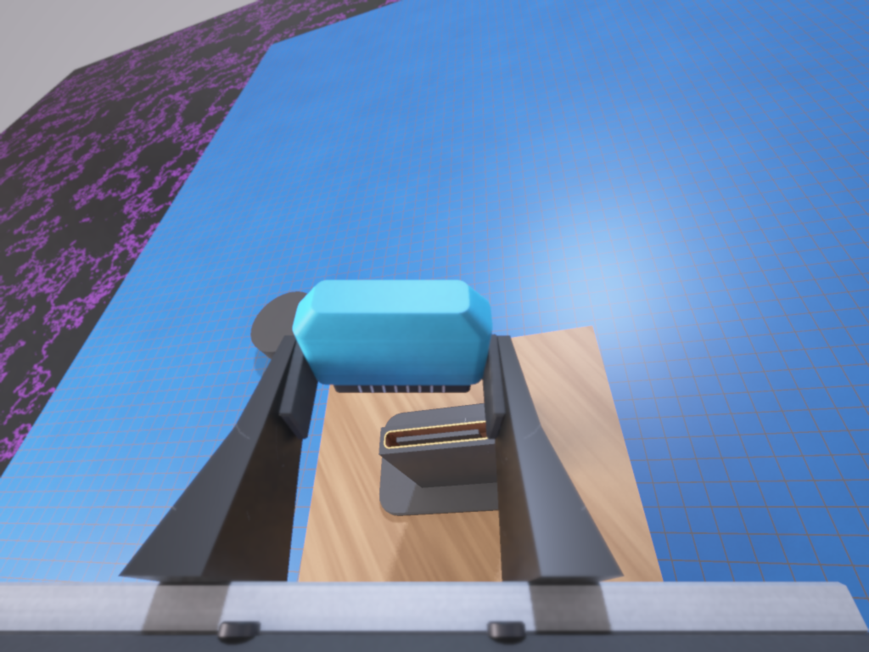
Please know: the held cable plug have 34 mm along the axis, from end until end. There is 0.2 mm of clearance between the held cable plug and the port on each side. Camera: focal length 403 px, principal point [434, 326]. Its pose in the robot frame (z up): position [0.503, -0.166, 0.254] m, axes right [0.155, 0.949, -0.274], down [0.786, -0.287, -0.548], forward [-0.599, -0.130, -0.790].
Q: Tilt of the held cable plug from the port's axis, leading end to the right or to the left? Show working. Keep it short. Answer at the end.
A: Leading end at [402, 385]
30 mm back along its center line: [392, 310]
If it were straight, that would be at [349, 316]
The difference has a component of 41.0 px to the right
At about 4.98 px/mm, that's 41.0 / 4.98 = 8.2 mm
Its top leans asin(8.2 / 30) = 16° that way, so its leading end points to the left
So: Left

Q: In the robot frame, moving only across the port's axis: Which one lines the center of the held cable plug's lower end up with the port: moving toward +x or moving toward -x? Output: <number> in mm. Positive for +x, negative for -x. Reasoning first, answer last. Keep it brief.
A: Move to the right ≈ -1.1 mm, along [0.16, 0.99, 0.00]
Move toward the bottom of the picture ≈ 0.9 mm, along [0.99, -0.16, 0.00]
x: -1.1 × 0.16 + 0.9 × 0.99 = 0.7 mm
So: +0.7

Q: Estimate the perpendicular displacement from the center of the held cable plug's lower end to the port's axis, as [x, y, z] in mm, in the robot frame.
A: [0.7, -1.2, 0.0]

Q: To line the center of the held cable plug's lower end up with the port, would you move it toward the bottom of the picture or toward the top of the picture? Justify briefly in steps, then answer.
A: Leading end at [402, 385], port at [435, 434]
Gap along the axis ≈ 33.9 mm
Pushed straight in, it lands at [439, 431]
Its miss has a component of 2.9 px toward the top of the picture
Scale that way ≈ 3.1 px/mm
Offset = 2.9 / 3.1 = 0.9 mm
So: Down

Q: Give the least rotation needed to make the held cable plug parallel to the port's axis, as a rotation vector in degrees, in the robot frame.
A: [16, -1, 0]

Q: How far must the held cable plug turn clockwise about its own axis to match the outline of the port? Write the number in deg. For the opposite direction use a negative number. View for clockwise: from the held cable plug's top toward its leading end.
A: 0

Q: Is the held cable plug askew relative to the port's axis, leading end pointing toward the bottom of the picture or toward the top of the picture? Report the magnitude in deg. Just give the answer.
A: 1° down

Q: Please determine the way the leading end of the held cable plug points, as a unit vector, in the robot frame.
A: [-0.02, -0.27, -0.96]

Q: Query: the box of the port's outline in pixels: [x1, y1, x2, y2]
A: [384, 421, 490, 447]

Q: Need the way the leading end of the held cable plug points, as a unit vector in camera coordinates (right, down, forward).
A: [0.00, 0.59, 0.81]
